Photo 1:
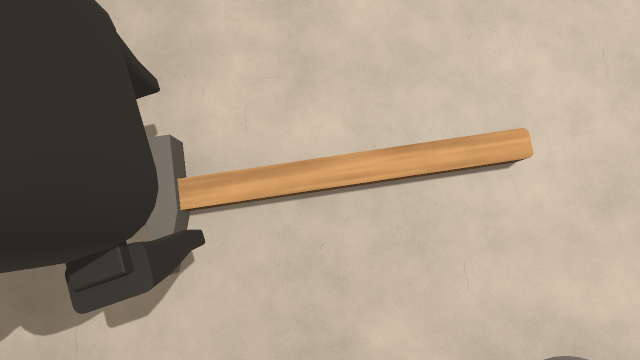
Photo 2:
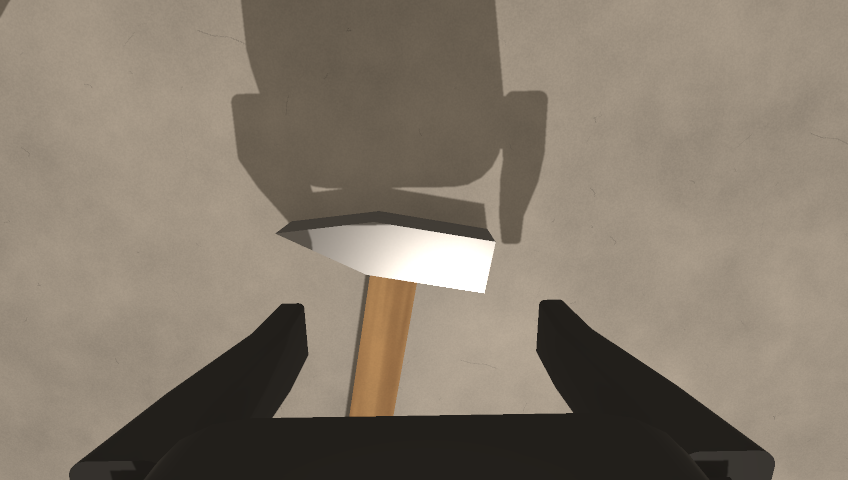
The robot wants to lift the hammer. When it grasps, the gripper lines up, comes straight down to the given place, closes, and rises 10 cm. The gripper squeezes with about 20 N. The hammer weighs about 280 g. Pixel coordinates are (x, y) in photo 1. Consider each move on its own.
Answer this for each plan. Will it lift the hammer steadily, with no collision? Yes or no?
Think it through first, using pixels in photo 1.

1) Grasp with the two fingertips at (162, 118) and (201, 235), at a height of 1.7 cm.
Way in: clear.
The fingers overlap it by 0.4 cm from their tips.
They meet a corner or a slope.
That's too steep for friction to hold.
Answer: No

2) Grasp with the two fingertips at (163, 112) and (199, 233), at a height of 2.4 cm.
Way in: clear.
Between the pads: nothing. They close 0.3 cm short of it.
Answer: No
